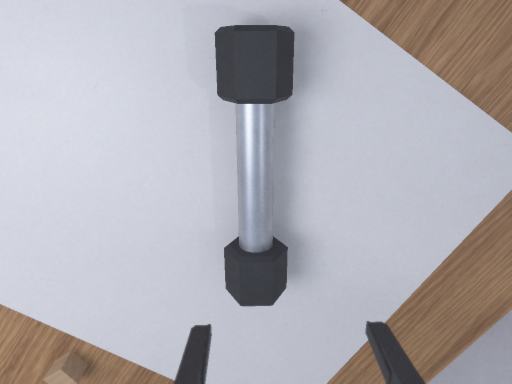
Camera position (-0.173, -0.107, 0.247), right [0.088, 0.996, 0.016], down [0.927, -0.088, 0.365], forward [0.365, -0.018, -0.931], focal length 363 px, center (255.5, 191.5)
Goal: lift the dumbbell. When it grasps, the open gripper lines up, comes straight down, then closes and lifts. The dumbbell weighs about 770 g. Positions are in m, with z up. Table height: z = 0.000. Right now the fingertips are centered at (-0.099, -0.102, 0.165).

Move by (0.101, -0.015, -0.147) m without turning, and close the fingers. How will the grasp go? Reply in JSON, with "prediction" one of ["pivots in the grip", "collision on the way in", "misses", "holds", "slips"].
{"prediction": "misses"}
